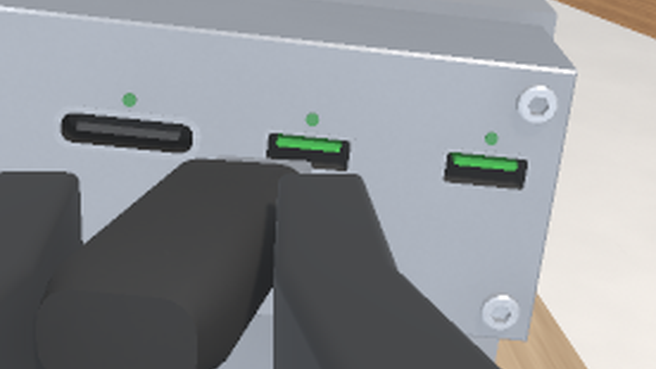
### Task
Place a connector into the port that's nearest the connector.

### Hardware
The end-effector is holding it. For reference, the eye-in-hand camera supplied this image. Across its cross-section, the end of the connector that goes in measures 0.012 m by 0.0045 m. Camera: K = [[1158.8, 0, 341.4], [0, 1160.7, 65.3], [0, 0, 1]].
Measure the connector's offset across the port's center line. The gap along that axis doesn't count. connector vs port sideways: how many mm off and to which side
6 mm, left
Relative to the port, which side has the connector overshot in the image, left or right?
Left
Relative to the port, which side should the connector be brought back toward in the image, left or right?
Right
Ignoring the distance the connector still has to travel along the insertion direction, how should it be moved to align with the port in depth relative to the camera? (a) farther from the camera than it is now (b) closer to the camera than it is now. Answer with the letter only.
a
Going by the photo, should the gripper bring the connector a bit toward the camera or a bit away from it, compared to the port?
A bit away from the camera, 7 mm.
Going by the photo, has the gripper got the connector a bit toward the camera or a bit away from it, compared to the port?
A bit toward the camera, 7 mm.
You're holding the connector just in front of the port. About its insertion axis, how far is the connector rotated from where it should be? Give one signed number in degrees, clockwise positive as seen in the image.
-6°
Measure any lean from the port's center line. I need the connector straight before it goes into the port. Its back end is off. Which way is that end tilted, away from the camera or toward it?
Toward the camera.
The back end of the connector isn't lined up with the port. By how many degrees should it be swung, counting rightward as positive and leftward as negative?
+12°
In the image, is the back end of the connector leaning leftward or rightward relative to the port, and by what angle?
Leftward, 12°
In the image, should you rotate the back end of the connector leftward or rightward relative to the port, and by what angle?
Rightward, 12°
